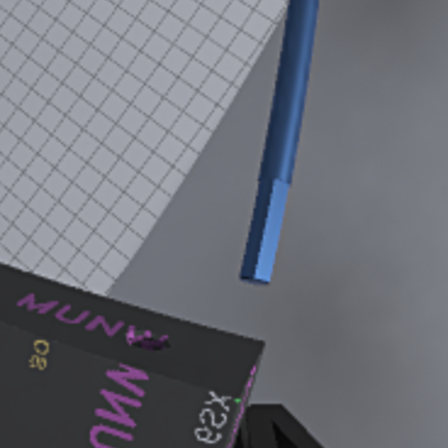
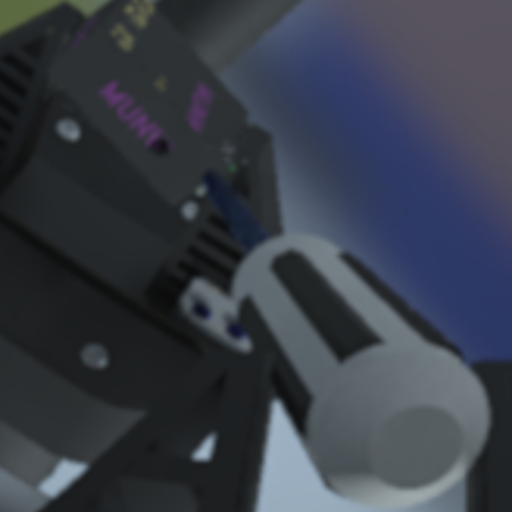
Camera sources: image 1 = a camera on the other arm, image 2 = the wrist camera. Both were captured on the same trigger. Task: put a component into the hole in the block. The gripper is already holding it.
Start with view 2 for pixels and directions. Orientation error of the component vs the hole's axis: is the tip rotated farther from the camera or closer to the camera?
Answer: farther

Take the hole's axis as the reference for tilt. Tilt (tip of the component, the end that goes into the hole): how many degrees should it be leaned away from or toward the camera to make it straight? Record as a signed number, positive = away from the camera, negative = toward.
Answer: -26°

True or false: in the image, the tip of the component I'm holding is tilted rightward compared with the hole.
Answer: False

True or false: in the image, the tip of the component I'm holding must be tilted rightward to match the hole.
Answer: True
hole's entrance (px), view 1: (147, 340)
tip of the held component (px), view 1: (253, 282)
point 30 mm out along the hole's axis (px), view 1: (215, 19)
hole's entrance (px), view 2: (159, 145)
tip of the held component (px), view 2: (210, 178)
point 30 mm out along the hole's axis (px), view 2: (112, 248)
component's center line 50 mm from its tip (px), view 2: (270, 261)
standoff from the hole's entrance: 6.0 mm
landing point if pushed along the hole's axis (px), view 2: (217, 159)
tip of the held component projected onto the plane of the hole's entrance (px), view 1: (238, 338)

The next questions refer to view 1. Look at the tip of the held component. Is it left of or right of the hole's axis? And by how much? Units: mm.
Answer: right, 8.4 mm
